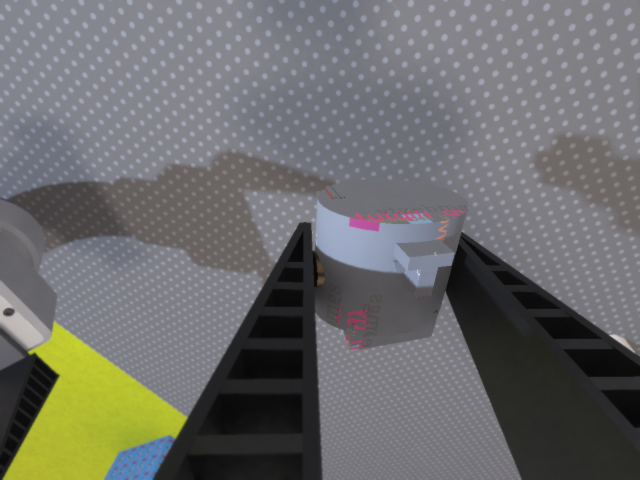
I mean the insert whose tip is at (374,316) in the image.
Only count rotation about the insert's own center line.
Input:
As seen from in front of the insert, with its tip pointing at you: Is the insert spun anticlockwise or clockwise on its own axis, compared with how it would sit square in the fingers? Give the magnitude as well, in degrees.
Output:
13° clockwise
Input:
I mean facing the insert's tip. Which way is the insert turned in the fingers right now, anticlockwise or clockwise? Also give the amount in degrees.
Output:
13° clockwise
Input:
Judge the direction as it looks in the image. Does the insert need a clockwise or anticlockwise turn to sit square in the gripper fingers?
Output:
Clockwise
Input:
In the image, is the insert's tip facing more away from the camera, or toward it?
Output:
Away
